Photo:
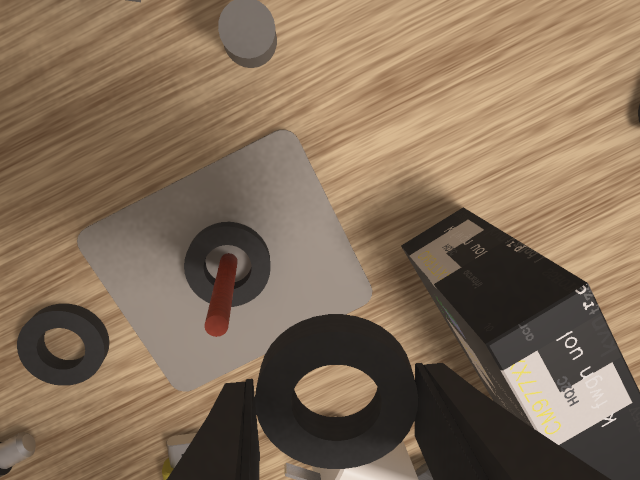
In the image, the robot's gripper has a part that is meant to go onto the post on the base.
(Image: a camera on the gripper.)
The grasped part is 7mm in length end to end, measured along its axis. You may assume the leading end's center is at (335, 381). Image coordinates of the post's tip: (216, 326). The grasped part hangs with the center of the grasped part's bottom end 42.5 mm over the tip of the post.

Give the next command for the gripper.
Swing the part's back end 7 degrees right and 3 degrees toward the camera, pivoting on its leading end. Shift the part 28.7 mm left and 6.5 mm away from the camera. Then push it straight on.
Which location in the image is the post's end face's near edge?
(215, 315)
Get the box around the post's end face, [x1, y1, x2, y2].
[204, 315, 228, 336]
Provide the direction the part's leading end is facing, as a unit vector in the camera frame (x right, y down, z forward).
[0.01, -0.33, 0.94]
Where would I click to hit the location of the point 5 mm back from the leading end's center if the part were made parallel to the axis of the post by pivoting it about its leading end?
(338, 395)
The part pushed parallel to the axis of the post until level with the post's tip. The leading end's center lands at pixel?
(316, 302)
